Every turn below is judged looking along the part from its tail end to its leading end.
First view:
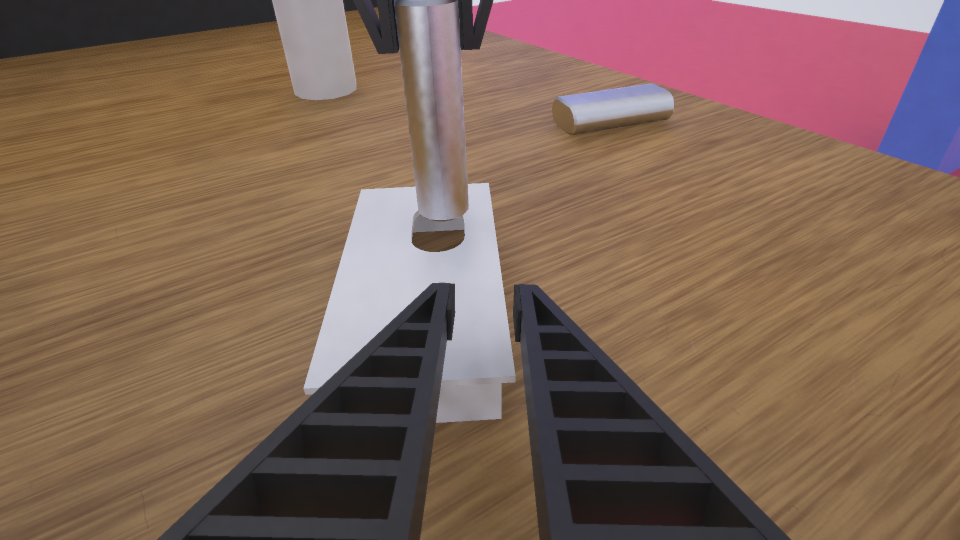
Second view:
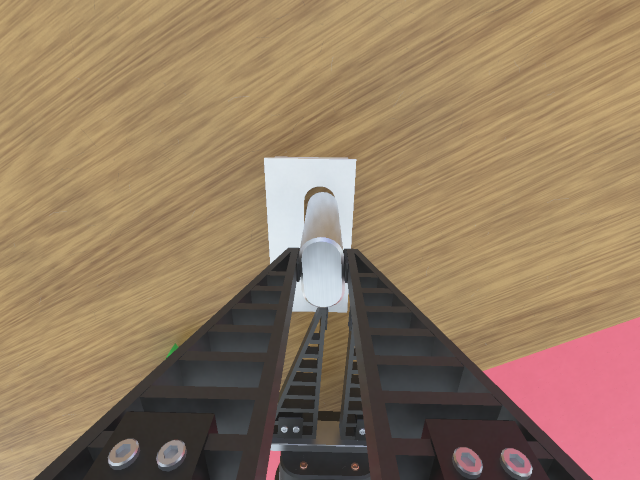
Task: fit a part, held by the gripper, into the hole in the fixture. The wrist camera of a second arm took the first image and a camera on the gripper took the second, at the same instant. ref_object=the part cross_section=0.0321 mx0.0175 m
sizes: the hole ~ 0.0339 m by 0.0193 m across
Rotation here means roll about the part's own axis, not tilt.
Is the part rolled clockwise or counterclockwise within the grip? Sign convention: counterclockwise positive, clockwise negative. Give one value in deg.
4
